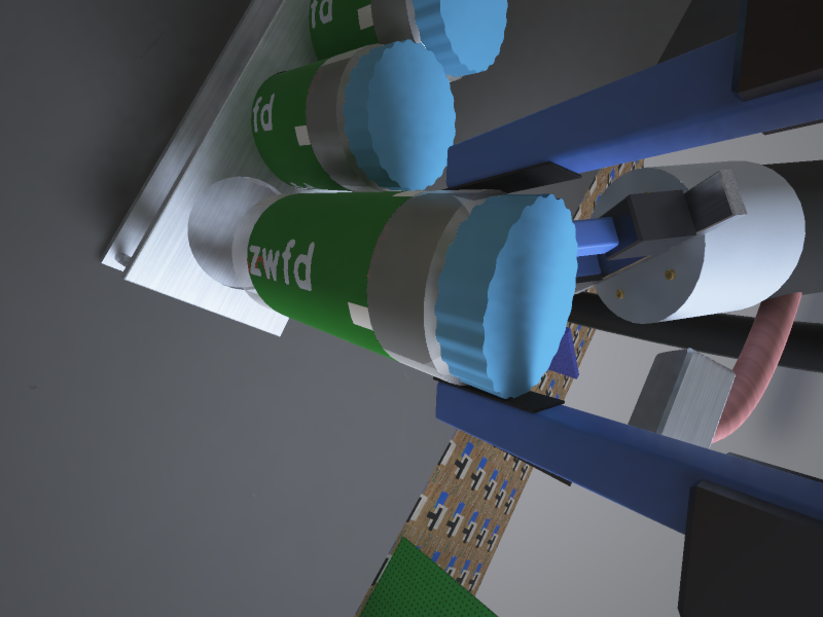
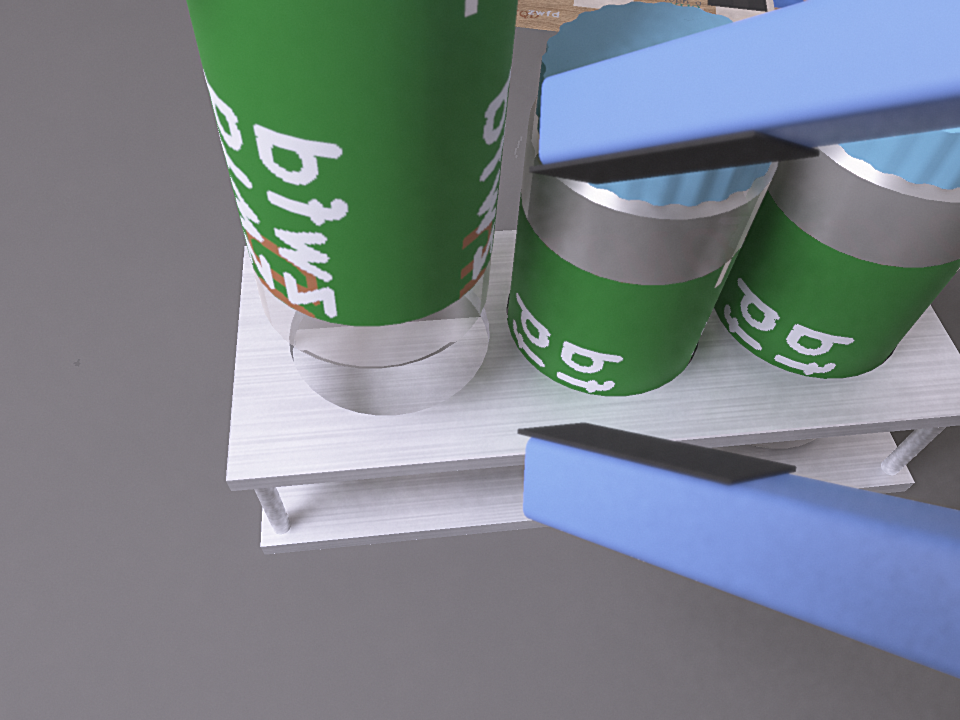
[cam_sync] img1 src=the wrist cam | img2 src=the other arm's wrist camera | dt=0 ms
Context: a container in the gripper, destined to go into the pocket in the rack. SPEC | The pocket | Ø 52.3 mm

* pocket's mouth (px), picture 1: x=249, y=235
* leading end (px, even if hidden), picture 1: x=290, y=254
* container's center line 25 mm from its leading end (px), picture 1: x=323, y=260
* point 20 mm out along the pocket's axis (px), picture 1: x=271, y=240
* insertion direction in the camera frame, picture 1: [-0.75, -0.24, 0.62]
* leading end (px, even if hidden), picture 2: x=376, y=284
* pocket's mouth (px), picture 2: x=390, y=330
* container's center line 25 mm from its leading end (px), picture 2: x=370, y=199
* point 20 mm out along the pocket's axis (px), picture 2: x=385, y=279
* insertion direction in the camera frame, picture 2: [-0.04, 0.58, 0.82]
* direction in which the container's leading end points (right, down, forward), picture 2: [-0.06, 0.61, 0.79]
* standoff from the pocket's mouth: 27 mm
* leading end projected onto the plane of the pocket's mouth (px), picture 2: x=383, y=353
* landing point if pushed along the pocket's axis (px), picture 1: x=261, y=247

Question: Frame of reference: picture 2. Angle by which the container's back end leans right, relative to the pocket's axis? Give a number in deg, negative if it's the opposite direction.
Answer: +2

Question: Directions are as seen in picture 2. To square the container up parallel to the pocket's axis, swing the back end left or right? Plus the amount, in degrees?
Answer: 2° left

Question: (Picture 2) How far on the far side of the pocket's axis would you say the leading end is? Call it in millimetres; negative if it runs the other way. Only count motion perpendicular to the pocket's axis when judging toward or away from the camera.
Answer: -7

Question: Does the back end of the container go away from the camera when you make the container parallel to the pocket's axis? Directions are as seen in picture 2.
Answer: no

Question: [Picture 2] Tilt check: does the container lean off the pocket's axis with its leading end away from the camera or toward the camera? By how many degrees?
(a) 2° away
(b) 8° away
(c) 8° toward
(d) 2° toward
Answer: d

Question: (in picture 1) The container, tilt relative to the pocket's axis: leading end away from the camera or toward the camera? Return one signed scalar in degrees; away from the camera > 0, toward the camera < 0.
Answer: +2

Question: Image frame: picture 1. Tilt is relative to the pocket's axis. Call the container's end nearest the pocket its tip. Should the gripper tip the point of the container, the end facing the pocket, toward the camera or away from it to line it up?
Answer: Toward the camera
